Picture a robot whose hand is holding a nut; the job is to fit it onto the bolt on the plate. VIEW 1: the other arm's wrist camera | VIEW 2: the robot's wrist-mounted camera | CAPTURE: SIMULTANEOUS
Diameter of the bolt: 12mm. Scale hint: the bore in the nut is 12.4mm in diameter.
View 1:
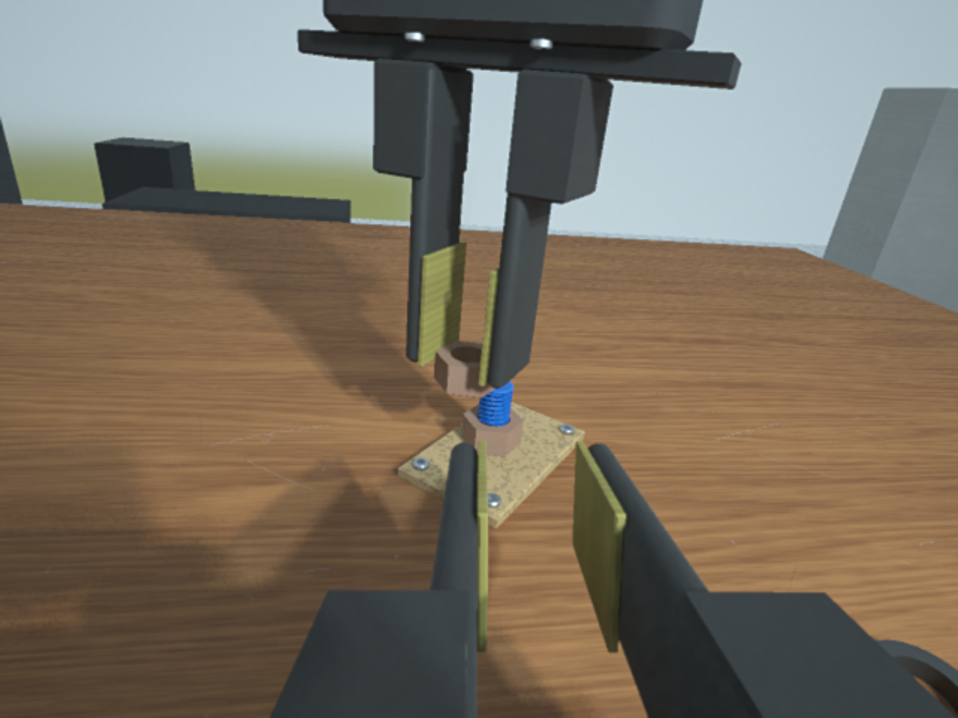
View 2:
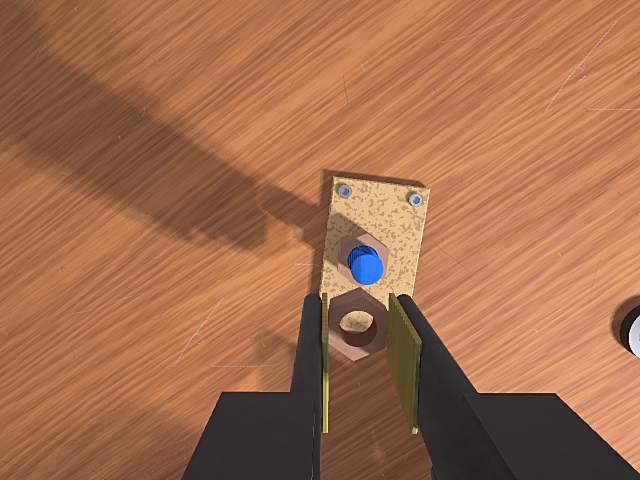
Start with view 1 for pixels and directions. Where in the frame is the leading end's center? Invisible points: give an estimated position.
(466, 382)

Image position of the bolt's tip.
(497, 384)

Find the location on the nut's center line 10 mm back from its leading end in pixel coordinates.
(469, 354)

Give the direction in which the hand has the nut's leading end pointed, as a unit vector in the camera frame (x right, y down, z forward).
[-0.09, 0.90, 0.43]

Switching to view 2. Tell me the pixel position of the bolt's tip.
(367, 269)

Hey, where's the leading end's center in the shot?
(355, 316)

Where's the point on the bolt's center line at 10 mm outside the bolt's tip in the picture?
(370, 277)

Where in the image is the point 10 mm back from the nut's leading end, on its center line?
(357, 328)

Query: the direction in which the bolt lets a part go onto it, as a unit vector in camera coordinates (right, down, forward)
[0.00, -0.17, 0.99]

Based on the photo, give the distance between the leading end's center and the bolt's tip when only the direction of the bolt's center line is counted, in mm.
6.0 mm

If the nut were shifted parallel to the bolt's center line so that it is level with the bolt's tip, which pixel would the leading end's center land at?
(353, 310)

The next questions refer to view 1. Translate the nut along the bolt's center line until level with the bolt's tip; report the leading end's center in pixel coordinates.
(465, 397)

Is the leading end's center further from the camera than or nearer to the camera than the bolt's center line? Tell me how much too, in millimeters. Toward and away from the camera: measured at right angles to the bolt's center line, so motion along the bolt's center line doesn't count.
nearer, 12.1 mm

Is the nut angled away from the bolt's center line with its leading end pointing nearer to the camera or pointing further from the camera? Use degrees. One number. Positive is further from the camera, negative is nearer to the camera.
0
